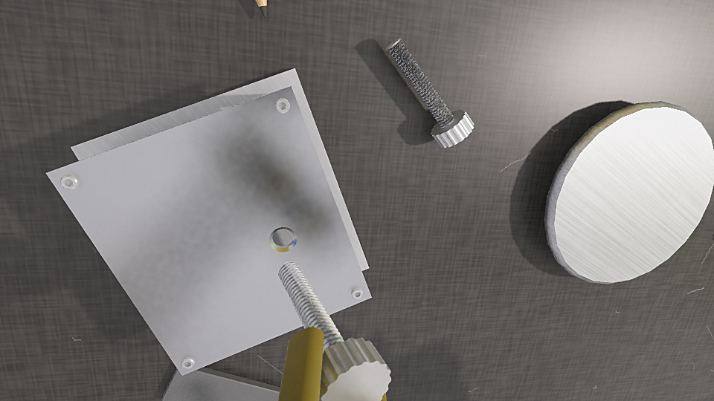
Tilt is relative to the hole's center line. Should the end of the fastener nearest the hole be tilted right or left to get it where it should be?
right
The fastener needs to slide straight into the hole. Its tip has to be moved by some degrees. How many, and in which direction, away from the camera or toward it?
6.4 degrees, away from the camera.
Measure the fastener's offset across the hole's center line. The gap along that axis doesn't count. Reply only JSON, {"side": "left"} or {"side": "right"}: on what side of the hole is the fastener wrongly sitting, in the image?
{"side": "right"}
